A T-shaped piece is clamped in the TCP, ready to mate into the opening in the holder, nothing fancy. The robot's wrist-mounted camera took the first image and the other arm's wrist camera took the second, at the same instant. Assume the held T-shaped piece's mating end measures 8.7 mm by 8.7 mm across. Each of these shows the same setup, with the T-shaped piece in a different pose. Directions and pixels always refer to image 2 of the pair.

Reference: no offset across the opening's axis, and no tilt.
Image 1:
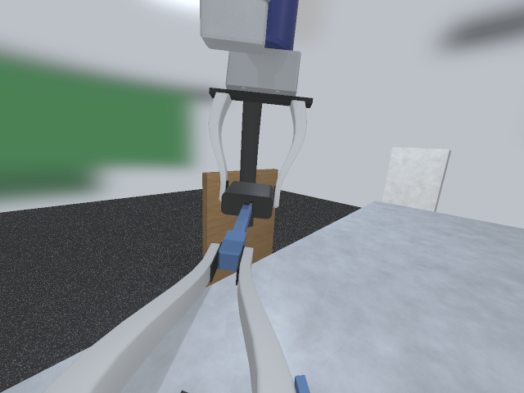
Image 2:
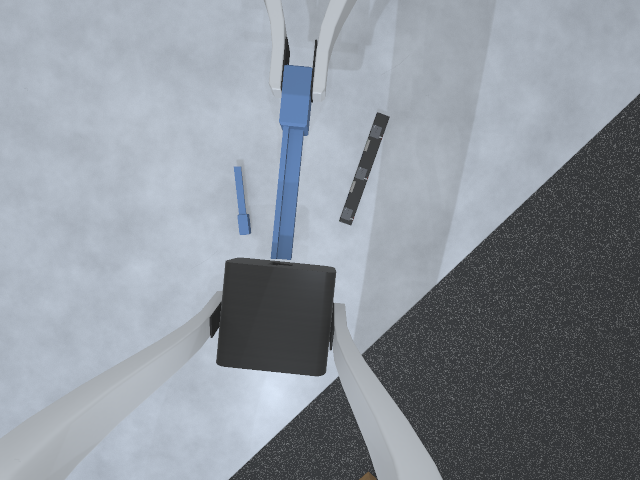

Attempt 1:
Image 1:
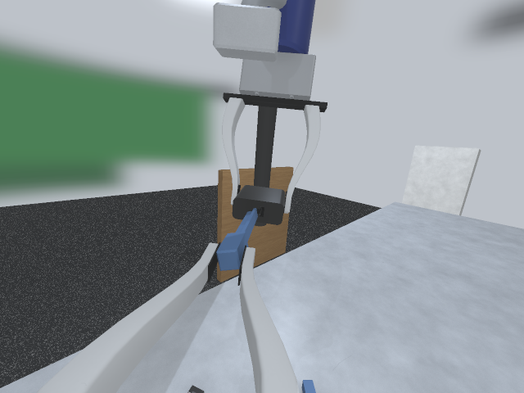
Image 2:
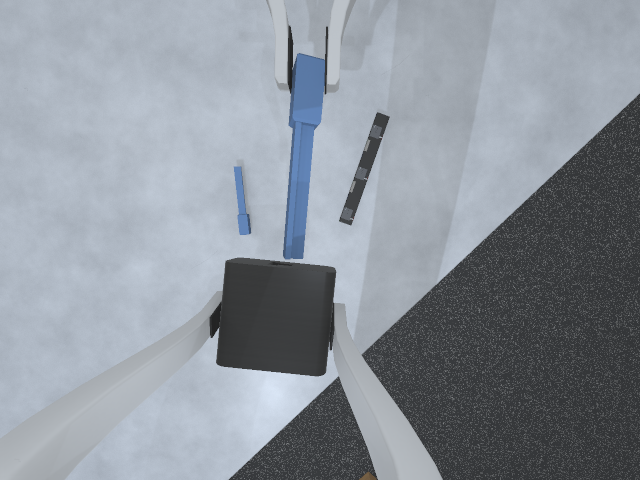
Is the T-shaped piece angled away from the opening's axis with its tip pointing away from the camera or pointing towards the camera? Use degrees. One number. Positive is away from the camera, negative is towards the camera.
+5

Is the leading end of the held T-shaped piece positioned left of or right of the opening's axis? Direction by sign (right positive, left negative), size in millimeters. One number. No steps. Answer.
+5

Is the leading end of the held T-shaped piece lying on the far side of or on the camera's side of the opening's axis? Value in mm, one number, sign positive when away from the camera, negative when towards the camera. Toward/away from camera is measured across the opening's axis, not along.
0

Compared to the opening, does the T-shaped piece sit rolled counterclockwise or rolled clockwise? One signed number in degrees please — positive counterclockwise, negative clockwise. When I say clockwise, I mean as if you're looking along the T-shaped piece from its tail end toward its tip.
+16

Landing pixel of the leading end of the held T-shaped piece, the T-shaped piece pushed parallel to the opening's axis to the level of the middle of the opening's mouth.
(292, 265)

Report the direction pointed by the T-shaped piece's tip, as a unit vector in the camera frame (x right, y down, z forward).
[-0.09, 0.99, 0.11]

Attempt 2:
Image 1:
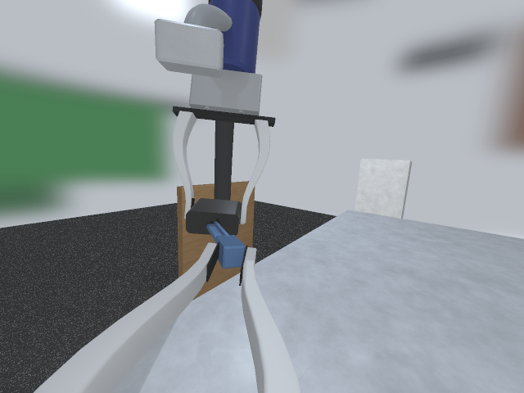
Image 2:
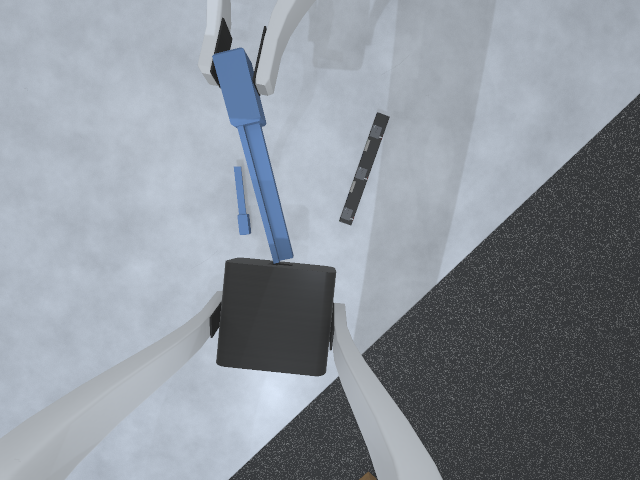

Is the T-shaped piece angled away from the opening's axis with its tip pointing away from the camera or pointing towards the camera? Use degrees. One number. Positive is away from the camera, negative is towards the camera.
+9

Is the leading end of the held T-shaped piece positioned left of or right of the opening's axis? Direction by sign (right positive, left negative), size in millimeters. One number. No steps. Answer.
+1

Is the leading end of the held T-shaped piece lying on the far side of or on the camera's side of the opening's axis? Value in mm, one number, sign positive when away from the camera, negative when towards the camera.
+1

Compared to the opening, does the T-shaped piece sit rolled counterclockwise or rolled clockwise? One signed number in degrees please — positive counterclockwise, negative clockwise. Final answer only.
0

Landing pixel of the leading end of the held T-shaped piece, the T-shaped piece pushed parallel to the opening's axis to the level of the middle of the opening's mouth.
(283, 264)

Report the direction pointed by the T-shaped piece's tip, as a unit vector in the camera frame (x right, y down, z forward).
[0.21, 0.95, 0.22]
